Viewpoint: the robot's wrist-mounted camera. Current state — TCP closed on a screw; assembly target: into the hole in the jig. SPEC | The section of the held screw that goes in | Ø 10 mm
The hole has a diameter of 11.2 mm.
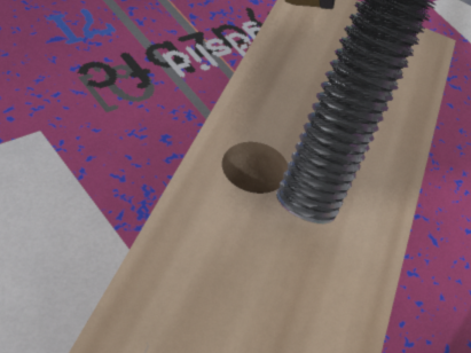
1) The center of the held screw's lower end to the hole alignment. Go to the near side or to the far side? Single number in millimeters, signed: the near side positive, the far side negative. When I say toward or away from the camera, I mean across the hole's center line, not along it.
-10.3
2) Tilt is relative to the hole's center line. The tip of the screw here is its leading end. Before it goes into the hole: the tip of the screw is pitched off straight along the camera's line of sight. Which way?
Toward the lens
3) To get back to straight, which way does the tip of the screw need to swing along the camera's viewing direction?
Away from the camera
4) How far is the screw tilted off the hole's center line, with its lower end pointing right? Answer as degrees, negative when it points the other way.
-7
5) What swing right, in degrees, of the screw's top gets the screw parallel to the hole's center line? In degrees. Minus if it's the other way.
-7
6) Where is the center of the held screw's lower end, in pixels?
[305, 207]
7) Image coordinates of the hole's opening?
[255, 166]
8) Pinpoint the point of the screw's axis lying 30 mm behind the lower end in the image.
[391, 14]
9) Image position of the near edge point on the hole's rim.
[248, 191]
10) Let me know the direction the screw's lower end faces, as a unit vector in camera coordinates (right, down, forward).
[-0.41, 0.80, 0.44]
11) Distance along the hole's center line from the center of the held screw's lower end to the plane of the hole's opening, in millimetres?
6.0 mm
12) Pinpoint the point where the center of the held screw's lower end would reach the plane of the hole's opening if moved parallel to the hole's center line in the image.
[298, 229]
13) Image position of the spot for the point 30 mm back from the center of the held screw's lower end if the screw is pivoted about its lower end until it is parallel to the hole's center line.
[359, 46]
